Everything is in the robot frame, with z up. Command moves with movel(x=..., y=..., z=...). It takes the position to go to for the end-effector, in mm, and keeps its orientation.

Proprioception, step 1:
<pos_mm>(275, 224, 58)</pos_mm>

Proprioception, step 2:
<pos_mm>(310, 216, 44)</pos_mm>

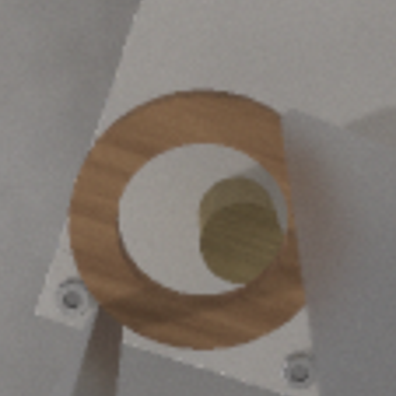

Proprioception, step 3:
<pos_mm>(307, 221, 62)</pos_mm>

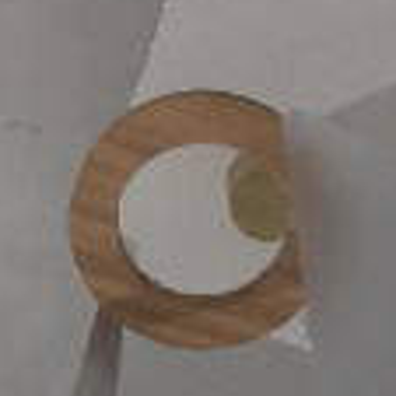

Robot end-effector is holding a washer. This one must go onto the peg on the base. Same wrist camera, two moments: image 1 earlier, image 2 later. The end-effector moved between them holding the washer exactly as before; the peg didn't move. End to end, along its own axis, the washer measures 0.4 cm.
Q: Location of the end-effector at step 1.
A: (275, 224, 58)
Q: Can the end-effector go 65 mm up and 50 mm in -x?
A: movel(x=257, y=221, z=127)
